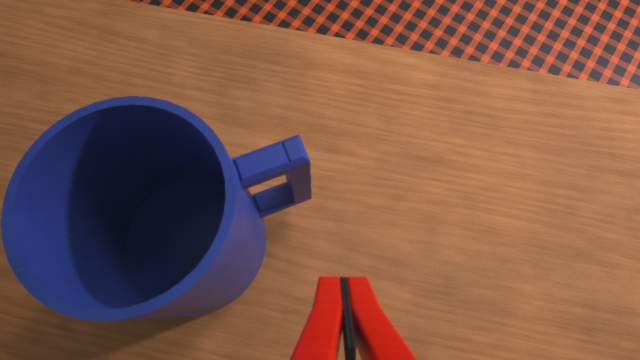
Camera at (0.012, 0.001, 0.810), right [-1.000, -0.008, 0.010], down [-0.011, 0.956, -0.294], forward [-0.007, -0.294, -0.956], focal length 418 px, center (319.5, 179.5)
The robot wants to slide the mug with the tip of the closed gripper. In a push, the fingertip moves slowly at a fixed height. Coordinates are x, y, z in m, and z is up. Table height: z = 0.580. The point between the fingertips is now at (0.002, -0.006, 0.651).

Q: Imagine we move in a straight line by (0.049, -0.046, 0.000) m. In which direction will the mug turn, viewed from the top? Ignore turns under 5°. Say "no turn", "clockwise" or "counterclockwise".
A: counterclockwise

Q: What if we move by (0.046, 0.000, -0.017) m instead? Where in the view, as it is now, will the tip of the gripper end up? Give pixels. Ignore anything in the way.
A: (227, 289)

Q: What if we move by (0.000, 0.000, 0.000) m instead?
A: (343, 287)
